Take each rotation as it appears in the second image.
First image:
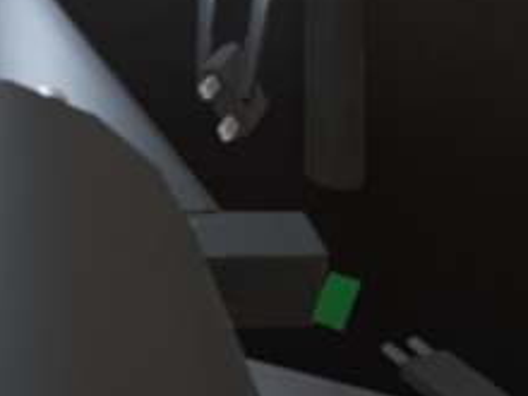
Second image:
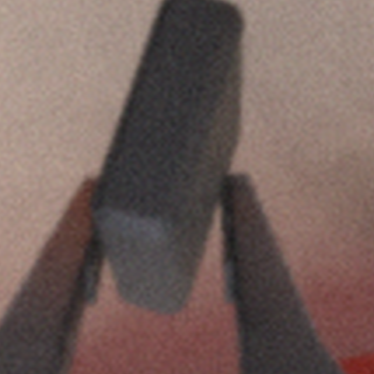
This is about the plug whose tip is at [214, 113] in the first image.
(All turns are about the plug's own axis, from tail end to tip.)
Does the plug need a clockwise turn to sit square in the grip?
no
